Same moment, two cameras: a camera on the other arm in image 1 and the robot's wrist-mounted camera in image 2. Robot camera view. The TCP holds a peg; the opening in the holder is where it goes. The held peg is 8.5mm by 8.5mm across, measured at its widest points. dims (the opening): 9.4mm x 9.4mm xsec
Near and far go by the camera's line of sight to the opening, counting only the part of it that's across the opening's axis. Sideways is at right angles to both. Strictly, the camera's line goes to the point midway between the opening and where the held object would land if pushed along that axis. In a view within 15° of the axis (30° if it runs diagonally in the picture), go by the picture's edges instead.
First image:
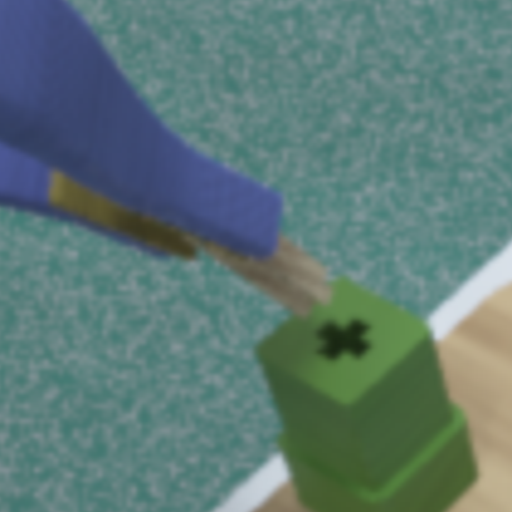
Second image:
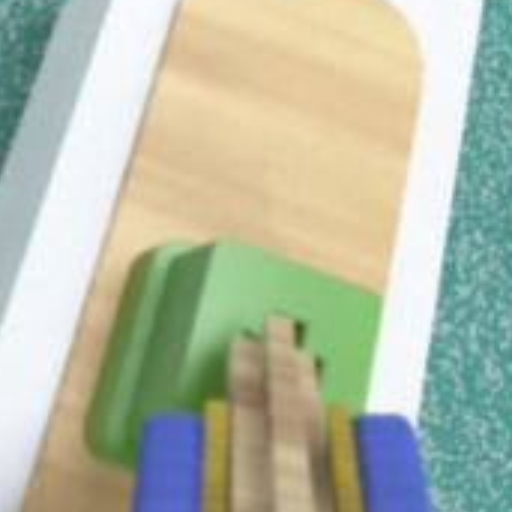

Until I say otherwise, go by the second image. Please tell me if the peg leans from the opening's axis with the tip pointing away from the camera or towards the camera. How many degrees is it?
18.5° away
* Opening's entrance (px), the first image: (343, 338)
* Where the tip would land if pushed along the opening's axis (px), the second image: (246, 360)
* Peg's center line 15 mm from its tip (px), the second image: (274, 425)
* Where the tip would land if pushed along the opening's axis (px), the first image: (323, 330)
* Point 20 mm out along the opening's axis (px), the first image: (314, 244)
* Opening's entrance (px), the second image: (280, 366)

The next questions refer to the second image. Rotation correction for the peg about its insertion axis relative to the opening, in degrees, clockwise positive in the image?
+6.8

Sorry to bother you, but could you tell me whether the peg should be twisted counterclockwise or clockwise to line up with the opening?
Clockwise
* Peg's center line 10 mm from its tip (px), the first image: (270, 262)

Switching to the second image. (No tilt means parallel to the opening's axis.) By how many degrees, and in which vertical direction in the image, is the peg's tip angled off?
21.1° up

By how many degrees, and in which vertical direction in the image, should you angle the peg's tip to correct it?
21.1° down
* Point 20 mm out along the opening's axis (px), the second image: (344, 360)
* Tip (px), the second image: (270, 358)
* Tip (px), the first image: (311, 291)

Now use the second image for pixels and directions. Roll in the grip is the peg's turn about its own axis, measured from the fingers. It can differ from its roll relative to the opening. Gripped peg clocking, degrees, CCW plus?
-12.6°

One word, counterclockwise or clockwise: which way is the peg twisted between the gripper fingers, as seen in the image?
clockwise

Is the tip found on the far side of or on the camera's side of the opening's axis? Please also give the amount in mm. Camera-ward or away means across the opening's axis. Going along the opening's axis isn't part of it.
3.8 mm to the camera's side

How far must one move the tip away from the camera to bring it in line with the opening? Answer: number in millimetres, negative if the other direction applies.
3.8

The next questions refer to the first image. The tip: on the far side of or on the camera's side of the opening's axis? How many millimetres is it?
2.9 mm to the far side

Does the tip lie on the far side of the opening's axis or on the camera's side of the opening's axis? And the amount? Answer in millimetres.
2.9 mm to the far side

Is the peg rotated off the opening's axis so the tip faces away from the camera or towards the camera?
Away
